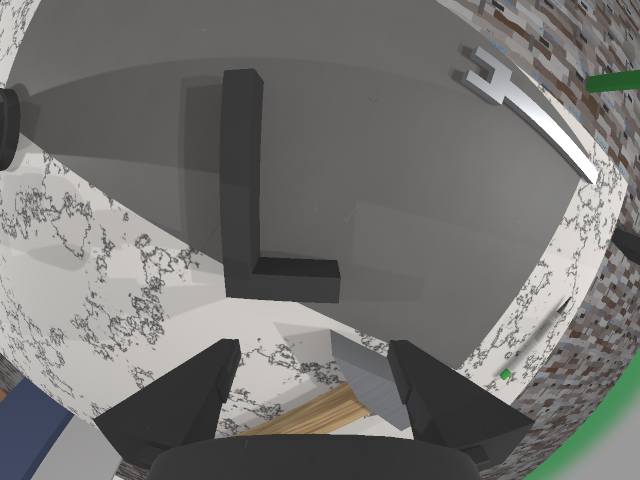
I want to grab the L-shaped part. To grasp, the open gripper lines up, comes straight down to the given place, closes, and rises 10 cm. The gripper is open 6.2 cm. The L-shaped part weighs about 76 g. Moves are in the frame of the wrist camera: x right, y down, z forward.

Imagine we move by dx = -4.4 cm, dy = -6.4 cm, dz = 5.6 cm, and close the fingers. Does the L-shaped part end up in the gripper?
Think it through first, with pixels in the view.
Open fingertips: [197, 209] and [294, 208]
Their height above the table: 0.7 cm
Way in: clear.
The fingers overlap it by 2.1 cm from their tips.
Width at the pads: 1.6 cm
Once gripped, the pads press on it head-on.
Weight: about 76 g
Center of mass: [257, 213], 0.9 cm horizontally from the middle of where it's gripped
The pads can hold that.
Answer: Yes

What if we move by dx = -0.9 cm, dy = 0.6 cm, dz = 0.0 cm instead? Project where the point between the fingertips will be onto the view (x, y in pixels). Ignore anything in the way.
[293, 363]

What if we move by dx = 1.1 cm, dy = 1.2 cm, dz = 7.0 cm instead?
[333, 326]
